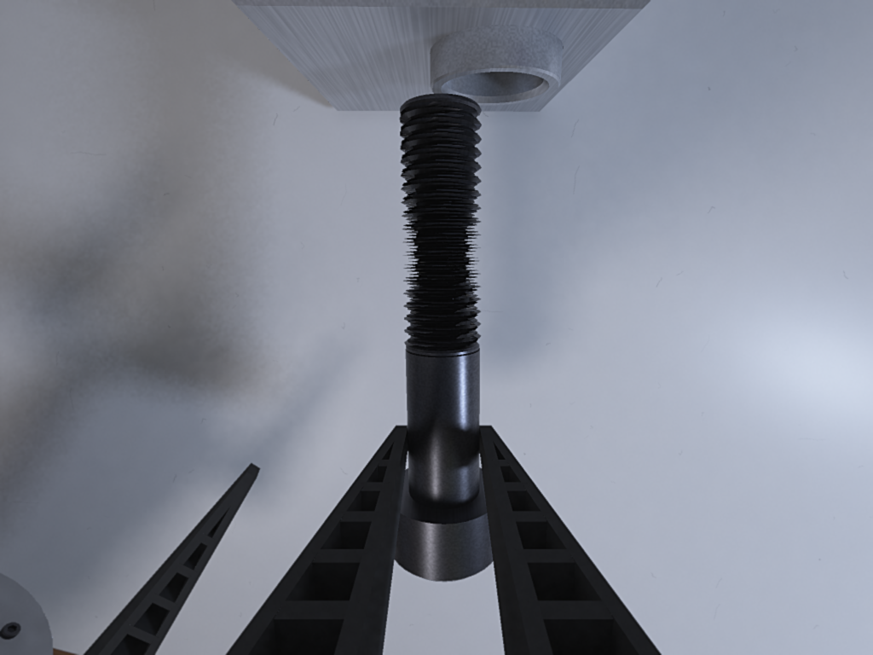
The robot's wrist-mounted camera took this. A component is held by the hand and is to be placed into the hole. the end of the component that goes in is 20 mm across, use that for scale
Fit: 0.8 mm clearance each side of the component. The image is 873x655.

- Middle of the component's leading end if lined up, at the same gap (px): (493, 103)

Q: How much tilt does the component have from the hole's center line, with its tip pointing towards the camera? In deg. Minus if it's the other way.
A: -5.4

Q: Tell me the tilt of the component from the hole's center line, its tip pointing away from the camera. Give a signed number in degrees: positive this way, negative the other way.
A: 5.4

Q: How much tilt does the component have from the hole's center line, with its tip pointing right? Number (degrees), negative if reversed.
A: -0.8

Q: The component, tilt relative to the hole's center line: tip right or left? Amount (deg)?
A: Left, 0.8 deg
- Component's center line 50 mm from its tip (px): (442, 315)
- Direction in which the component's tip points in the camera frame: [-0.01, -0.99, -0.15]

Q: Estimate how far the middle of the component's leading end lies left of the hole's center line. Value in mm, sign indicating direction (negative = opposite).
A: 12.5

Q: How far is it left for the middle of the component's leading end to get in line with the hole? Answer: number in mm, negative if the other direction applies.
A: -12.5
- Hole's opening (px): (494, 89)
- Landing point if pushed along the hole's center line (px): (440, 95)
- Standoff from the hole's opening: 2.8 mm
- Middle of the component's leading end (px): (440, 108)
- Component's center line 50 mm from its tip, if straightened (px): (440, 312)

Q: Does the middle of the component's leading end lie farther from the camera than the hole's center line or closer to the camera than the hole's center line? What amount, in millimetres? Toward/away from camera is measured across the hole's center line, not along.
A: Farther, 4.0 mm

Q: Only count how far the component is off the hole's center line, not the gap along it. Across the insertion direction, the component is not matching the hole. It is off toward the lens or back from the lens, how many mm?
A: Back from the lens, 4.0 mm.
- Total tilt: 5.5 deg
